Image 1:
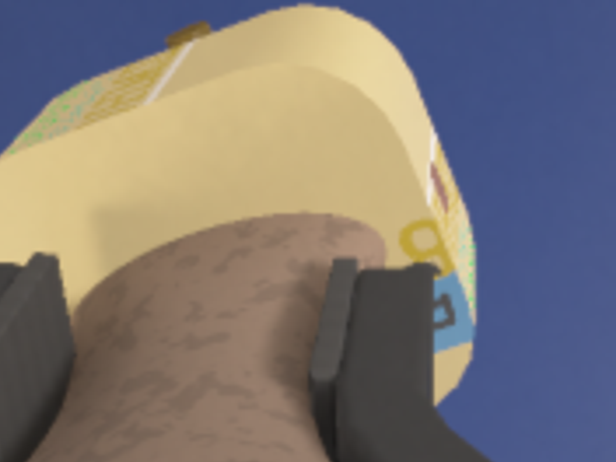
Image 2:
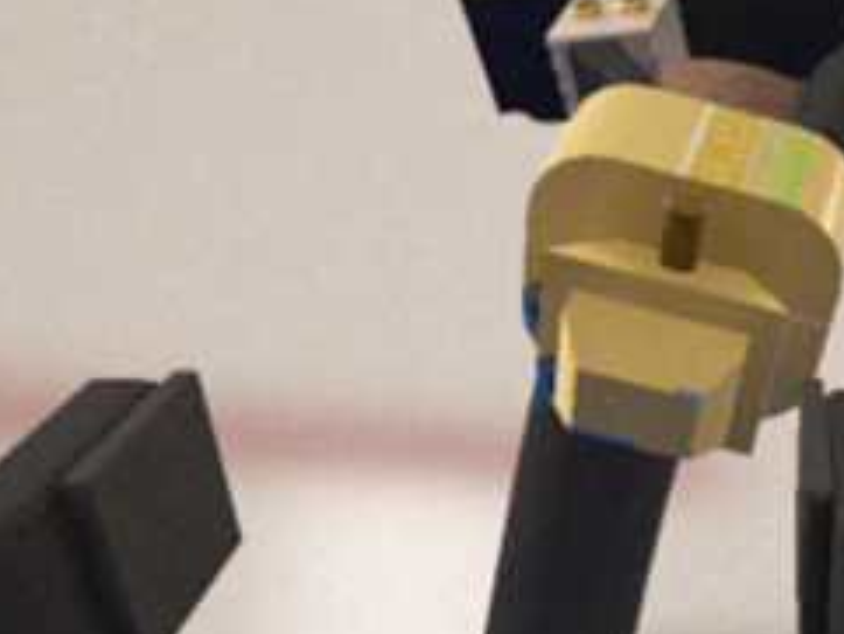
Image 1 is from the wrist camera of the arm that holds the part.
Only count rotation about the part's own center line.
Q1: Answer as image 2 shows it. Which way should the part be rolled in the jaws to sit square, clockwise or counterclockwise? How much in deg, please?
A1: Counterclockwise, 21 degrees

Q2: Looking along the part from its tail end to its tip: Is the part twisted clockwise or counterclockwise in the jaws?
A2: Counterclockwise
